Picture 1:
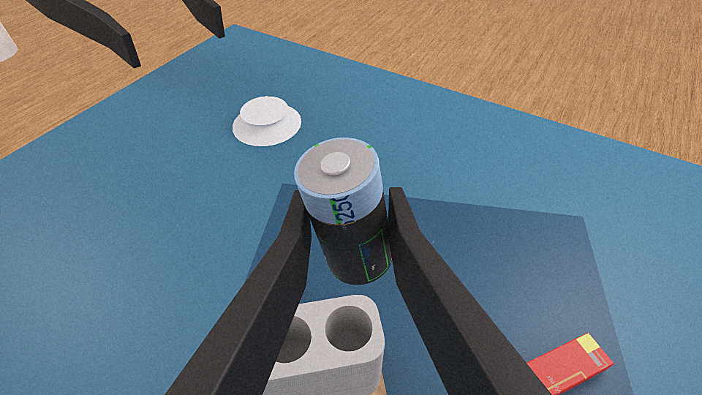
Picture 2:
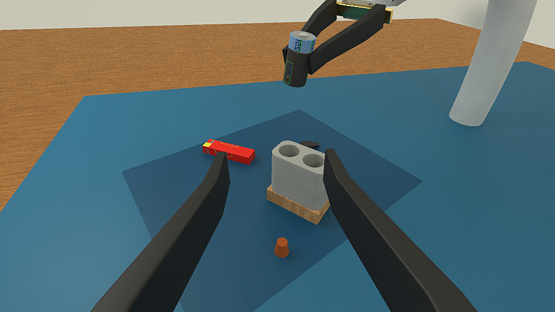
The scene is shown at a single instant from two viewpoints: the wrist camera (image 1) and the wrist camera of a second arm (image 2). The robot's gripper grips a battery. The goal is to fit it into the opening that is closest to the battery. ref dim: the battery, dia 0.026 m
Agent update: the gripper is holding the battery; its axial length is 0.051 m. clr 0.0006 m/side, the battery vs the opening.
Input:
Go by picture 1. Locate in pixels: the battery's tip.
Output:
(359, 255)
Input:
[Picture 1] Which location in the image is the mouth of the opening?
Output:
(348, 327)
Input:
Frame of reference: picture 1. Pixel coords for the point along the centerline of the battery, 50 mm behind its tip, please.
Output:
(335, 165)
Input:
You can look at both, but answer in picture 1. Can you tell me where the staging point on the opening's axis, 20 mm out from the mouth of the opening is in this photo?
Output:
(348, 311)
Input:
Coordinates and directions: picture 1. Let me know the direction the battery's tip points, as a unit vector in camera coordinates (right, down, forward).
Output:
[0.16, 0.65, 0.74]
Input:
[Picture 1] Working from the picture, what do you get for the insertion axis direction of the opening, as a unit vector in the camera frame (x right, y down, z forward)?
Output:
[0.01, 0.66, 0.75]
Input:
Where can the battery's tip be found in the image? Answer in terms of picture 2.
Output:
(294, 81)
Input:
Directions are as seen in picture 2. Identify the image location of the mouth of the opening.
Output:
(289, 150)
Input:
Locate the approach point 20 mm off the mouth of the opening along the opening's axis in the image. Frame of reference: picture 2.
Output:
(290, 137)
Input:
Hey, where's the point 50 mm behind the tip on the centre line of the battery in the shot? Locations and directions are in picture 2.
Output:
(303, 35)
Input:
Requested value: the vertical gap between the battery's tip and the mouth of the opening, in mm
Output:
87.6 mm
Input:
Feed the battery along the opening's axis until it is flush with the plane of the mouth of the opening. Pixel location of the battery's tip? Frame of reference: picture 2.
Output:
(290, 145)
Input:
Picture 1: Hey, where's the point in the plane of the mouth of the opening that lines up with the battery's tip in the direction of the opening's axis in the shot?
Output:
(359, 342)
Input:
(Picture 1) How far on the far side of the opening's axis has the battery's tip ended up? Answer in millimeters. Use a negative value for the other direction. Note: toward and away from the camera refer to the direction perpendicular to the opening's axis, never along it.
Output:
-8.9
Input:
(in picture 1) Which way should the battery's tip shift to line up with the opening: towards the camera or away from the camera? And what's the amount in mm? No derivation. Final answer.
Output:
away, 8.9 mm
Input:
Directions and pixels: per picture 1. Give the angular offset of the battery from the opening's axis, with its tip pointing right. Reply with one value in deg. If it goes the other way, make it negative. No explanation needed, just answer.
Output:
9
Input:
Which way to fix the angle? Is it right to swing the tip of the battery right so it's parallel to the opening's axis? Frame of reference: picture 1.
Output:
no
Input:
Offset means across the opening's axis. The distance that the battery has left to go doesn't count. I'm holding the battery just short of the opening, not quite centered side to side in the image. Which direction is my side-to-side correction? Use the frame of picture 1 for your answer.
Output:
Leftward.
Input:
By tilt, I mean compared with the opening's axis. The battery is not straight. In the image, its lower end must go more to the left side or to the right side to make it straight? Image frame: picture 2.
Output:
right
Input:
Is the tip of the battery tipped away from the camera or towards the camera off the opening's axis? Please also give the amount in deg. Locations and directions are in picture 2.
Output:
away, 5°
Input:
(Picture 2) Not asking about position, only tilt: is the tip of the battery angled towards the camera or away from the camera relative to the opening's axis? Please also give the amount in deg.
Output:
away, 5°
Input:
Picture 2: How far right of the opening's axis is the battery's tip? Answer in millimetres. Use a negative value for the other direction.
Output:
0.8
